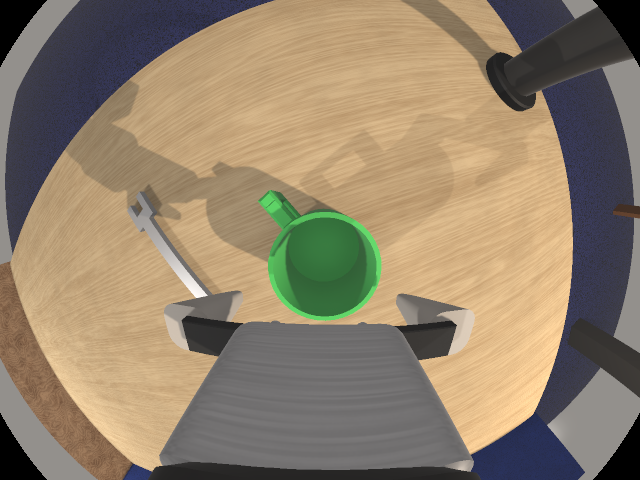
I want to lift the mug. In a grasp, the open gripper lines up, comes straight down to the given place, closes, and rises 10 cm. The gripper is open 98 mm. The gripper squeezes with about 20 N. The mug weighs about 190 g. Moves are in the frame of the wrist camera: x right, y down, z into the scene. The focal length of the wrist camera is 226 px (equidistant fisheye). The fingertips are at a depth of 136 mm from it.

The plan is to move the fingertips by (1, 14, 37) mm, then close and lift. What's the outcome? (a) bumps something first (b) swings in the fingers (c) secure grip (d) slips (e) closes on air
d

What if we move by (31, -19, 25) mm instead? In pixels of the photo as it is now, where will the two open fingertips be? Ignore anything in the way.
(294, 263) and (424, 264)

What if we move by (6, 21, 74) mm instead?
(275, 299) and (376, 301)
